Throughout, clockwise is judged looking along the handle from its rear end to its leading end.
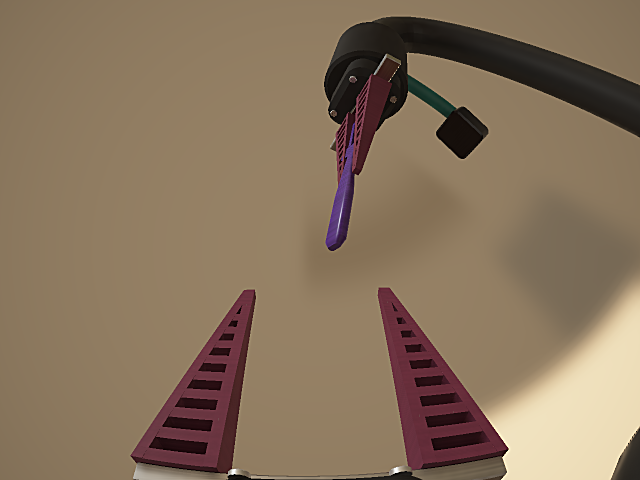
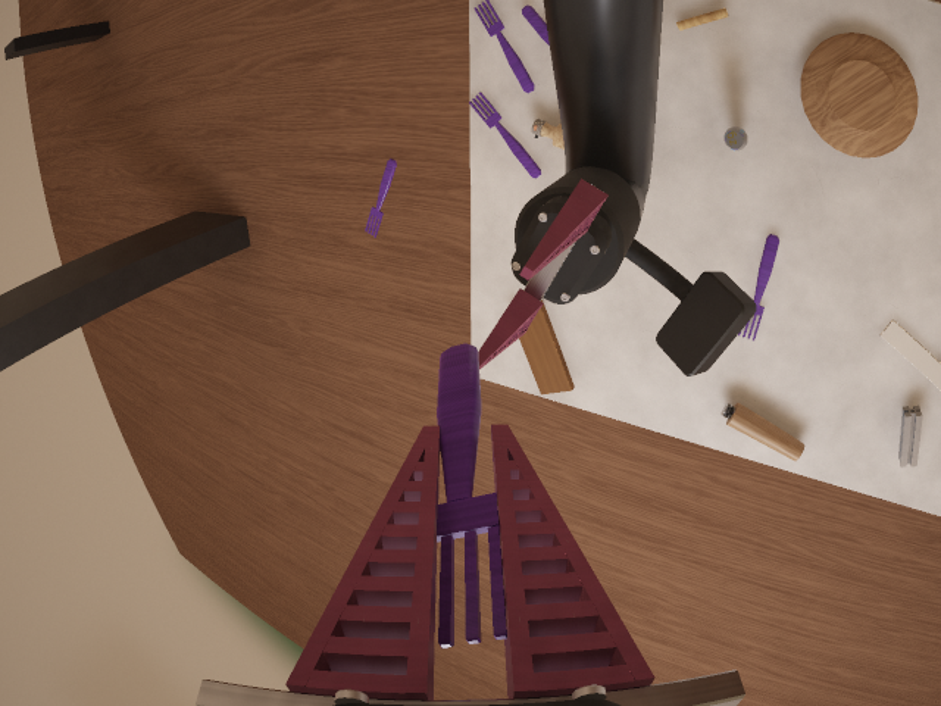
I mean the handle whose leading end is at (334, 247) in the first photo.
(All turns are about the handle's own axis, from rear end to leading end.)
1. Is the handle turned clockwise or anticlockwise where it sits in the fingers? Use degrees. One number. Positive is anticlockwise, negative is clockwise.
15.5
